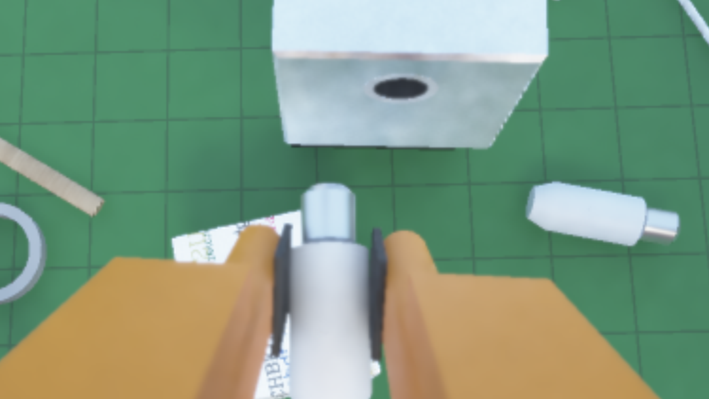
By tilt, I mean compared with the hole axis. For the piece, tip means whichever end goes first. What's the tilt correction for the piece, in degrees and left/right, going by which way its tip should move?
2° right
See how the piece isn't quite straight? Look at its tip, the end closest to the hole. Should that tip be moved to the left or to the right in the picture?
Right
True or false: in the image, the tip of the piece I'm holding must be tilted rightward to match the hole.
True
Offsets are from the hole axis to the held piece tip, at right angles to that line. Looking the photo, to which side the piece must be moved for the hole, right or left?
Right
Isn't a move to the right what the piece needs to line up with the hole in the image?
Yes
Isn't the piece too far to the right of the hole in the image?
No
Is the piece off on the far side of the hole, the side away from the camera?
No
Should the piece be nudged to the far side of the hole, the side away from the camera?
Yes
